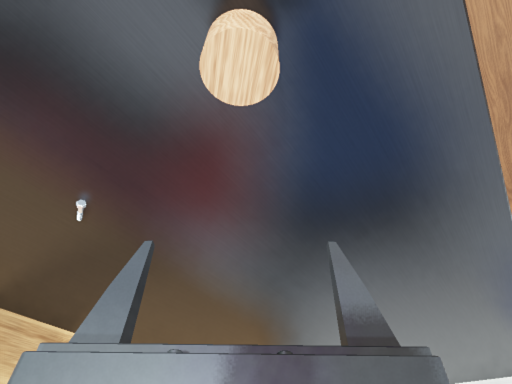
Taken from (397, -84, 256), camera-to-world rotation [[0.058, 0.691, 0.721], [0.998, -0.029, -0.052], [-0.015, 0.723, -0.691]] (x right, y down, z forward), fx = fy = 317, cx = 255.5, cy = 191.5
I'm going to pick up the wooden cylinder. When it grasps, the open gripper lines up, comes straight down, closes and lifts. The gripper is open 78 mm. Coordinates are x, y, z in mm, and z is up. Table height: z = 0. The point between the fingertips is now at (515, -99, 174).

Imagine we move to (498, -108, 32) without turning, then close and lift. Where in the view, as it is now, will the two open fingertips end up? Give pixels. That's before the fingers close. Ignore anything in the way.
(182, 66) and (290, 65)

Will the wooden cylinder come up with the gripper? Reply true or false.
true

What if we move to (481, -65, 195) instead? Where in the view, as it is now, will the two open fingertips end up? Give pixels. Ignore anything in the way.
(213, 233) and (458, 234)

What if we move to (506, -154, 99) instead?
(90, 132) and (219, 131)

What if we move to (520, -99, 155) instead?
(166, 216) and (320, 217)

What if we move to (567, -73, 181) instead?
(225, 306) and (367, 307)
